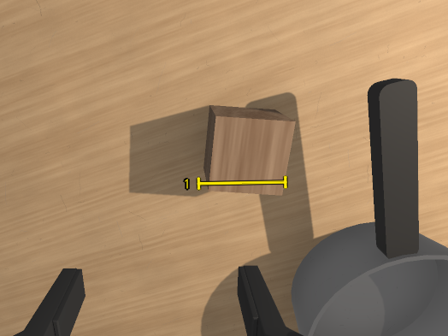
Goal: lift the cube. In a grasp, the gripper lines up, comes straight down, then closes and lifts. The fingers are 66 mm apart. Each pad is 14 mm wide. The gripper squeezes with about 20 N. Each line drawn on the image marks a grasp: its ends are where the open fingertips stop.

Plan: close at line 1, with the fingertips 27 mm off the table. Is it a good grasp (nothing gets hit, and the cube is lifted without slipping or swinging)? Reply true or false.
true
